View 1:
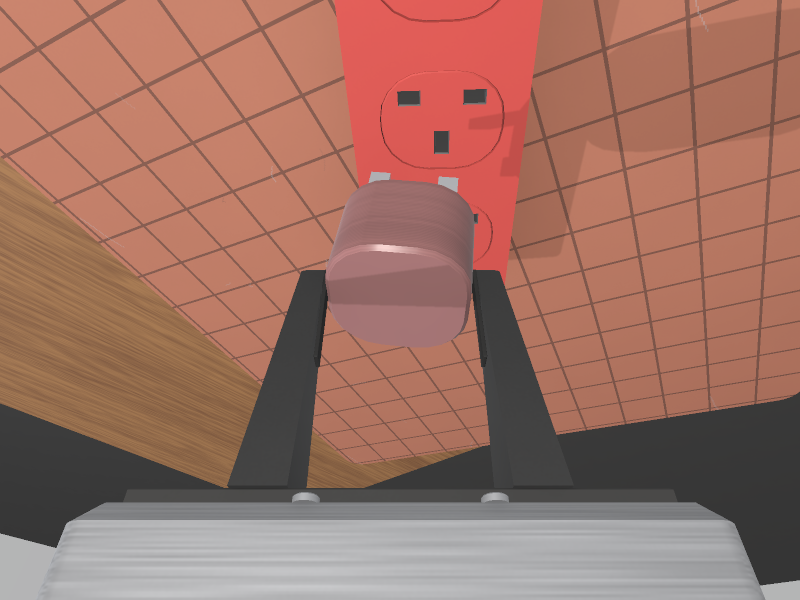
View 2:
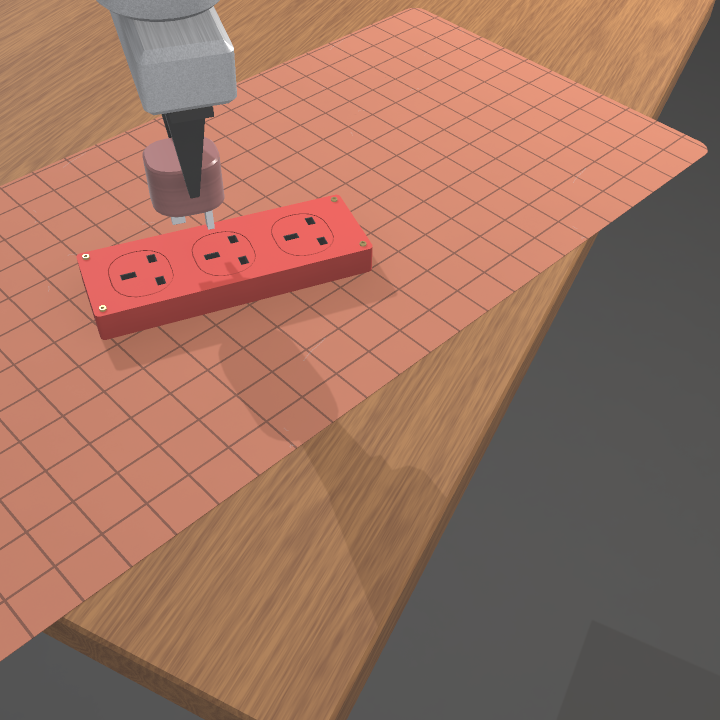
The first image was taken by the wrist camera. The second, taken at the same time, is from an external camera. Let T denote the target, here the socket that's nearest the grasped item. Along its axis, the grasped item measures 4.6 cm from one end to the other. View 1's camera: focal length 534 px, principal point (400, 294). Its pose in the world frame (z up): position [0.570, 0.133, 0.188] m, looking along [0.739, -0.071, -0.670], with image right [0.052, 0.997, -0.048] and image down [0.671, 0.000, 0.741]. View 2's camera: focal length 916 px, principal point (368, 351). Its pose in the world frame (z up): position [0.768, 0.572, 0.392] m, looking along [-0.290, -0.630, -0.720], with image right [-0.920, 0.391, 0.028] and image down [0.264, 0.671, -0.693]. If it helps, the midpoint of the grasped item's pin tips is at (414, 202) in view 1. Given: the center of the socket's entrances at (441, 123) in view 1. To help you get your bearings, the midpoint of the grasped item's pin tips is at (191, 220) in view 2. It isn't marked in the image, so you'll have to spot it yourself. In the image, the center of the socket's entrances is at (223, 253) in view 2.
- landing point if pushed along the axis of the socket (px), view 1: (416, 162)
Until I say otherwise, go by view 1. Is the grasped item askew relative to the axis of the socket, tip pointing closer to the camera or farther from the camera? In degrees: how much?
0°
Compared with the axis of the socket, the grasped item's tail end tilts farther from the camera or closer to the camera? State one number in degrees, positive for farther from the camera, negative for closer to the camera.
0
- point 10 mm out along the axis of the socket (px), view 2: (222, 240)
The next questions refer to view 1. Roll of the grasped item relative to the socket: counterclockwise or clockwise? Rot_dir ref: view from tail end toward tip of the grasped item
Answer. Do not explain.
clockwise
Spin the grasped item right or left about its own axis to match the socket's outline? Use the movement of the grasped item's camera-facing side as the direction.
left
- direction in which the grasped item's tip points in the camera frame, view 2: [0.00, 0.74, 0.67]
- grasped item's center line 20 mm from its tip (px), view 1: (407, 241)
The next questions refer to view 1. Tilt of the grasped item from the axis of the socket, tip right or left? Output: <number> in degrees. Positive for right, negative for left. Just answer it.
4
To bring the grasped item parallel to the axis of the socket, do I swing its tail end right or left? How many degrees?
4° right
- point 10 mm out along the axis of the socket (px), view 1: (441, 139)
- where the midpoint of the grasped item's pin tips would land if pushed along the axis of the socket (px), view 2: (195, 249)
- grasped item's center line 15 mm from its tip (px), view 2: (187, 199)
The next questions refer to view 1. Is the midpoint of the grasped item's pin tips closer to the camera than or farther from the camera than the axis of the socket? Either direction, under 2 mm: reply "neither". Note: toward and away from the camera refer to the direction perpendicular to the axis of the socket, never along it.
farther
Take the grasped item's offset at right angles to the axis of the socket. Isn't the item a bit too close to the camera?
No
